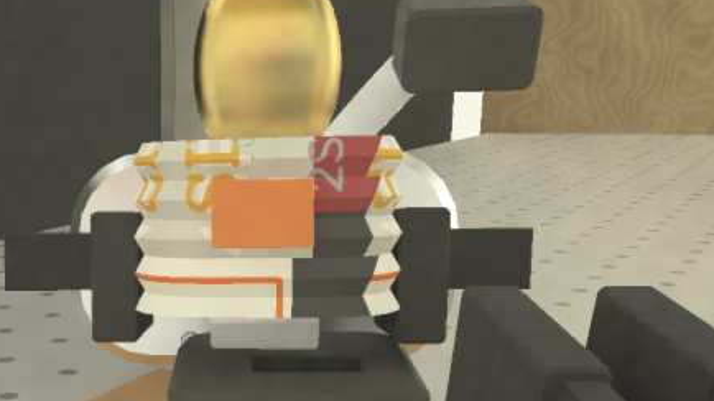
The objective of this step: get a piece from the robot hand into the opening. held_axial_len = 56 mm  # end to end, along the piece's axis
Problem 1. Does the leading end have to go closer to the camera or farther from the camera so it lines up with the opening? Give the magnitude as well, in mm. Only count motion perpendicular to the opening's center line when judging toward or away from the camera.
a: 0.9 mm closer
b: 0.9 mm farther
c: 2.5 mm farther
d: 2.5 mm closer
c
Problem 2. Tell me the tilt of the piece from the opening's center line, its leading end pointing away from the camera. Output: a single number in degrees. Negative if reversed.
-5.8
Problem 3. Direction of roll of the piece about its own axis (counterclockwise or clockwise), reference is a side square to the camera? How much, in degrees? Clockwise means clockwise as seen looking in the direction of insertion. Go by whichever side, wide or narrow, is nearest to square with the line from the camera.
clockwise, 2.1 degrees
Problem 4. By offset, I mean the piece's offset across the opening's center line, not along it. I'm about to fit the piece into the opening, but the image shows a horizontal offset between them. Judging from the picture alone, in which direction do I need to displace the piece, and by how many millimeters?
Right, 6.9 mm.
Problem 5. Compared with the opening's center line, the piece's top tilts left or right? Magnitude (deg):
left, 0.2 degrees
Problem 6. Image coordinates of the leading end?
[264, 344]
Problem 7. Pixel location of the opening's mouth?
[305, 363]
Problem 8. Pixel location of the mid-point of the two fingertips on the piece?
[265, 277]
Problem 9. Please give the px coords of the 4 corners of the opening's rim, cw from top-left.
[252, 356], [357, 356], [363, 371], [252, 371]
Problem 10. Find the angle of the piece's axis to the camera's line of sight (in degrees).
79.9 degrees
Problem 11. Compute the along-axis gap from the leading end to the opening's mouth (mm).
4.0 mm
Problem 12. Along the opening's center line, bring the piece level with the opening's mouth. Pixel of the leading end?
[264, 367]
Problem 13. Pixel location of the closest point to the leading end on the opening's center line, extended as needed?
[306, 341]
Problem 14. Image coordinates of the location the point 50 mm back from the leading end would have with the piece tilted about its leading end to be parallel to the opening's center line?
[266, 30]
